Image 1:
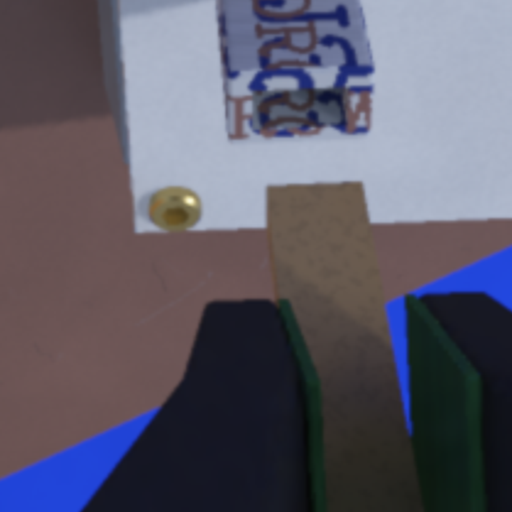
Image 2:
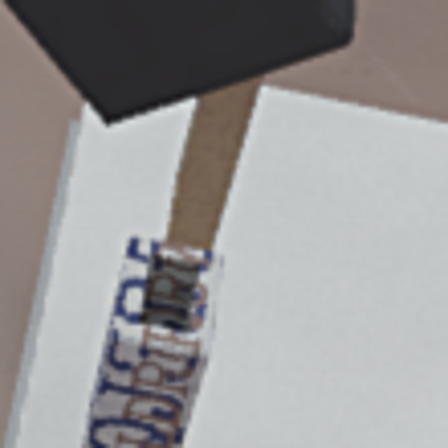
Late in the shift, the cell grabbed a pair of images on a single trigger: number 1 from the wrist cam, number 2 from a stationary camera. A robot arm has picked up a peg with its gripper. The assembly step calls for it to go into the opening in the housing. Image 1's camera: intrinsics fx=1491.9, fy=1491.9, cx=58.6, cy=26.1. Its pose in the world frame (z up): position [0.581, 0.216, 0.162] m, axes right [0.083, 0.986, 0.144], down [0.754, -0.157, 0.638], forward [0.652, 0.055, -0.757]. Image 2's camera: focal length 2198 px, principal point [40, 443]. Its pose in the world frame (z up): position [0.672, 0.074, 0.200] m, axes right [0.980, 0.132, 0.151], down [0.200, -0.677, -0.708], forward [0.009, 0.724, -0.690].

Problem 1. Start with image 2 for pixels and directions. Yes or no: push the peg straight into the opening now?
Yes. It's lined up and straight, so slide it straight in.
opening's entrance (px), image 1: [300, 108]
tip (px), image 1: [312, 196]
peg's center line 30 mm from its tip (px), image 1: [356, 487]
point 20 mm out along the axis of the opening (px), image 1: [323, 267]
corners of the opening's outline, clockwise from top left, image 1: [251, 91], [349, 86], [347, 125], [251, 129]
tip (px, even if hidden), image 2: [192, 217]
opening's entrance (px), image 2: [169, 293]
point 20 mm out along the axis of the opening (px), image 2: [207, 154]
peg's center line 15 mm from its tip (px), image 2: [223, 105]
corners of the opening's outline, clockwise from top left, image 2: [149, 253], [200, 263], [190, 334], [137, 323]
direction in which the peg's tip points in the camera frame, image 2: [-0.13, 0.59, 0.80]
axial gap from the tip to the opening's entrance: 0.011 m
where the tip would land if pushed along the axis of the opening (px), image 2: [172, 293]
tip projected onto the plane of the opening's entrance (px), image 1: [300, 110]
